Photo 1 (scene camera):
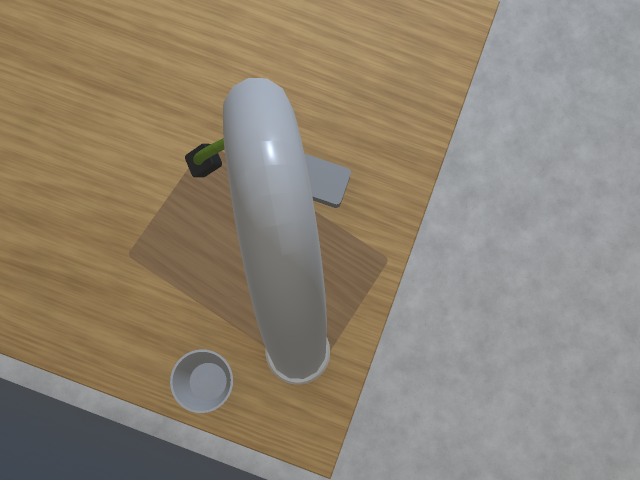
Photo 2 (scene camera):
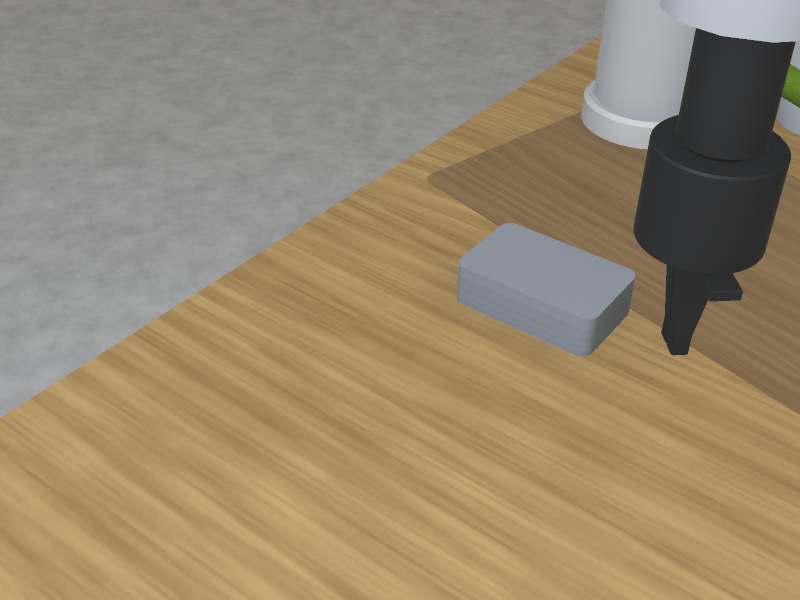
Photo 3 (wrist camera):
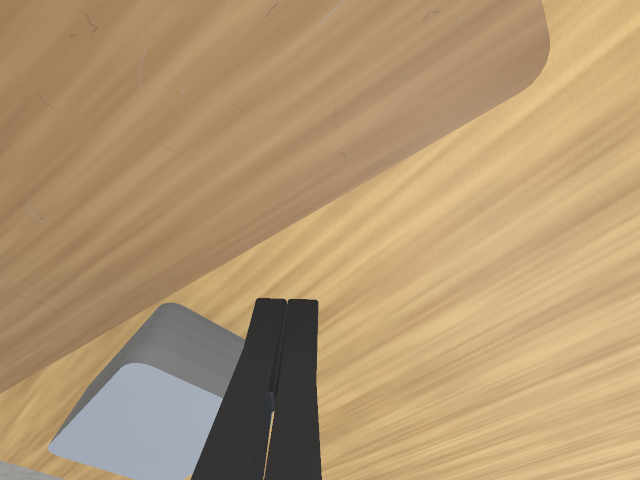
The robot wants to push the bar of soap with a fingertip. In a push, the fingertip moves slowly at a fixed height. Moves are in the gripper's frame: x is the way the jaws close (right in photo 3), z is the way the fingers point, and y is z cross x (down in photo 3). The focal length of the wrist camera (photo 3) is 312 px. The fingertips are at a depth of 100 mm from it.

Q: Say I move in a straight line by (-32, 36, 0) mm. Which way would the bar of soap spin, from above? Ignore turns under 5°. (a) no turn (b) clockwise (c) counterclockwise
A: a

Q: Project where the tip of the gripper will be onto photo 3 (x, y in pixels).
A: (207, 372)

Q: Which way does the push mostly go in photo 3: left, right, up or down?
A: left
